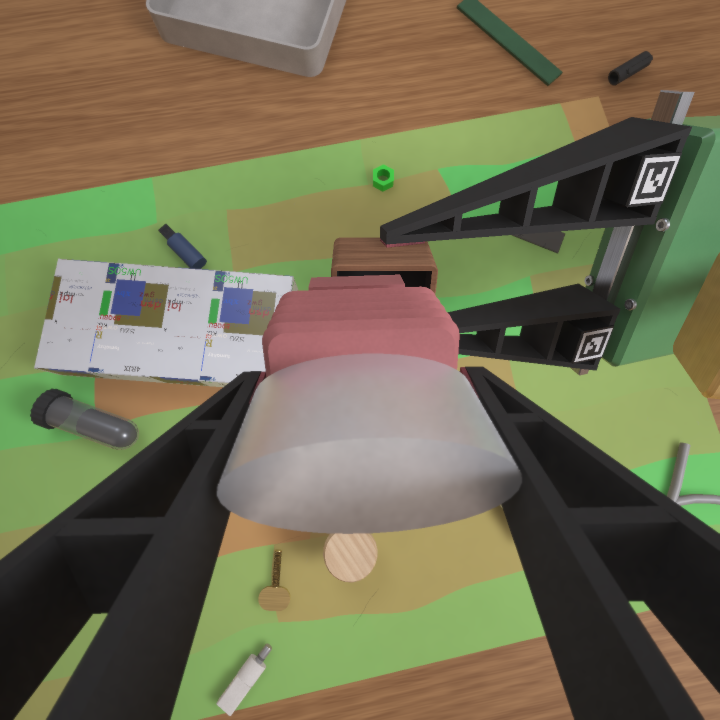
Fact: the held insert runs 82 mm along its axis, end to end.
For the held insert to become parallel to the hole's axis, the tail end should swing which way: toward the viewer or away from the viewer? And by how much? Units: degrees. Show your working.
If it were straight, the held insert would be seen about 30° from end-on
It's seen about 18° from end-on
Its tail end leans 30 - 18 = 12° toward the viewer, so its tip points away from the viewer
=> away, 12°
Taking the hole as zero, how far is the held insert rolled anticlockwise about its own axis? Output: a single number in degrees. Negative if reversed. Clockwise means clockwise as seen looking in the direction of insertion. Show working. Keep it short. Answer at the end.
Across its tip, its midline runs from x=316, y=318 to x=397, y=315
Matched to the hole, that would run from x=316, y=317 to x=397, y=316
So it's rolled about 1° anticlockwise
=> 1
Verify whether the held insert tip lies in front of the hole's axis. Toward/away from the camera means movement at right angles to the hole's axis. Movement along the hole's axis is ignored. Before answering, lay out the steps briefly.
Tip at x=356, y=317, hole at x=383, y=312
Gap along the axis ≈ 4.6 mm
Pushed straight in, it lands at x=356, y=310
Its miss has a component of 4.1 px toward the viewer
Scale that way ≈ 2.67 px/mm
Offset = 4.1 / 2.67 = 1.5 mm
=> yes
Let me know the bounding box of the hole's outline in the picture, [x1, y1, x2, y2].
[337, 270, 432, 350]
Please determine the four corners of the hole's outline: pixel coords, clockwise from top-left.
x=337, y=270, x=432, y=270, x=423, y=349, x=339, y=350
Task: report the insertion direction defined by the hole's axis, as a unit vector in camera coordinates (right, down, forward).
[-0.02, -0.59, 0.81]
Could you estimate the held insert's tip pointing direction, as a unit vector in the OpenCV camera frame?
[-0.04, -0.41, 0.91]
